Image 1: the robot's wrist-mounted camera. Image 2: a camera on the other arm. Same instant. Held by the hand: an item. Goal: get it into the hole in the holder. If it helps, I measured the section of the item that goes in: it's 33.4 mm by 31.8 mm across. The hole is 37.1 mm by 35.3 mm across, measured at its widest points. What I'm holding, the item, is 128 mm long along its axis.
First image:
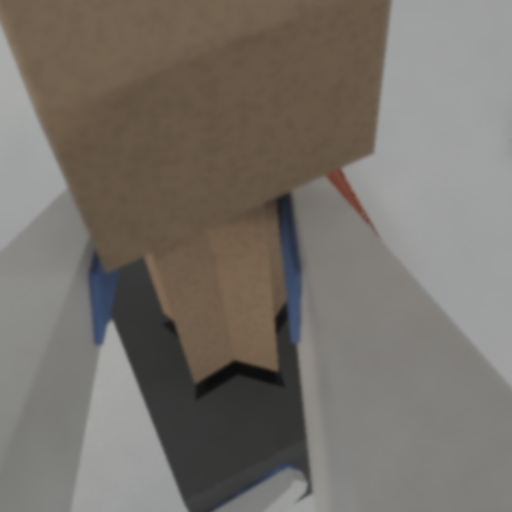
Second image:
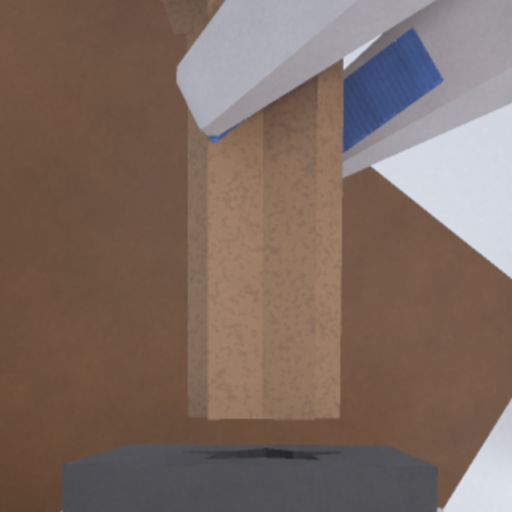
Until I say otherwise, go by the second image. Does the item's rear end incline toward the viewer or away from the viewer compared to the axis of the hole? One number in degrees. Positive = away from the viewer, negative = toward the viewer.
0

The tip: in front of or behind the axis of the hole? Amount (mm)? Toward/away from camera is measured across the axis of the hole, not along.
in front, 0.1 mm
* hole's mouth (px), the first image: (232, 334)
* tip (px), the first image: (229, 322)
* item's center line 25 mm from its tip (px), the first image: (221, 279)
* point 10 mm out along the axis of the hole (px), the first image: (229, 319)
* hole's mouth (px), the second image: (263, 453)
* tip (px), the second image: (263, 417)
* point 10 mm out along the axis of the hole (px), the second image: (264, 407)
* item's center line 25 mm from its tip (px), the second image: (263, 299)
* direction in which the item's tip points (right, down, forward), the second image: [-0.01, 1.00, 0.07]
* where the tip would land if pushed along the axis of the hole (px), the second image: (263, 453)
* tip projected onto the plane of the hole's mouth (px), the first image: (232, 334)
